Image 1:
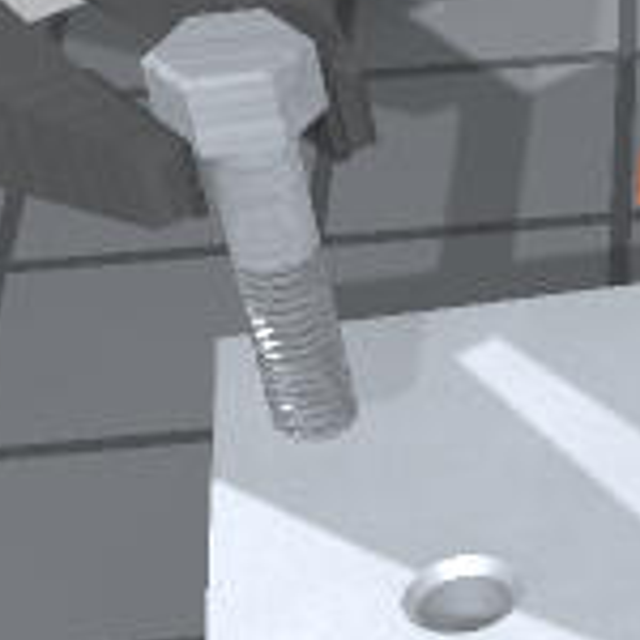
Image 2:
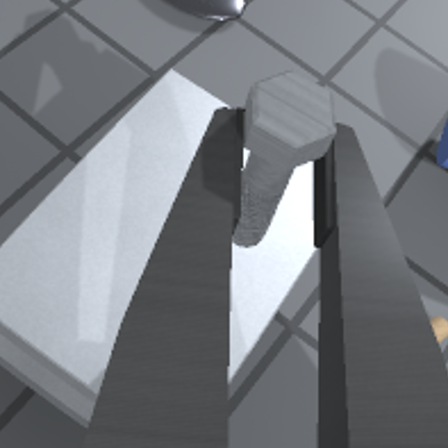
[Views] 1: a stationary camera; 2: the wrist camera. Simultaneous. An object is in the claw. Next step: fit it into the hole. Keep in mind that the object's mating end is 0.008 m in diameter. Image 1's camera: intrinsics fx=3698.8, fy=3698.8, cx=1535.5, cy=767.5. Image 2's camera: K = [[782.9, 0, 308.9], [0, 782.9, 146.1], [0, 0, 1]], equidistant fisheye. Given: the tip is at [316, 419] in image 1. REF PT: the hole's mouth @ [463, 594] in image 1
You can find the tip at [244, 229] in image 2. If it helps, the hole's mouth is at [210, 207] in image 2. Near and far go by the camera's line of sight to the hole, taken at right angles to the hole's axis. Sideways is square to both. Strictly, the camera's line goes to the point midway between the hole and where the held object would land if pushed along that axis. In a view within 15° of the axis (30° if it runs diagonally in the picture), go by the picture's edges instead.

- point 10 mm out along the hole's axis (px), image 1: [442, 512]
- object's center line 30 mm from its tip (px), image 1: [249, 139]
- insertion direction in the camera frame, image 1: [-0.01, 0.73, 0.69]
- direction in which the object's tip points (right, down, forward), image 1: [-0.02, 0.76, 0.65]
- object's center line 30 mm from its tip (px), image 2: [280, 140]
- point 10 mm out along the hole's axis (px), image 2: [220, 182]
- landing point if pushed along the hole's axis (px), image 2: [227, 265]
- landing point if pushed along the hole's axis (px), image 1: [352, 547]
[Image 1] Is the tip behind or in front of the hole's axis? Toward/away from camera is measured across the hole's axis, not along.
behind
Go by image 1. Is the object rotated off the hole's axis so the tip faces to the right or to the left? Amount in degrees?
left, 1.5 degrees
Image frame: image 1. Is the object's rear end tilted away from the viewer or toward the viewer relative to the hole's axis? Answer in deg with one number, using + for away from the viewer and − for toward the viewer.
2.1
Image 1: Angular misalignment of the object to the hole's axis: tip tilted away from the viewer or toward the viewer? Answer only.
toward
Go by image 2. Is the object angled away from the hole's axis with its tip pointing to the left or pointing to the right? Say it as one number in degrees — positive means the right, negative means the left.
1.6
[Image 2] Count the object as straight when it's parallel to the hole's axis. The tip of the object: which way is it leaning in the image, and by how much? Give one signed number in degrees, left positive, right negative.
-1.6°
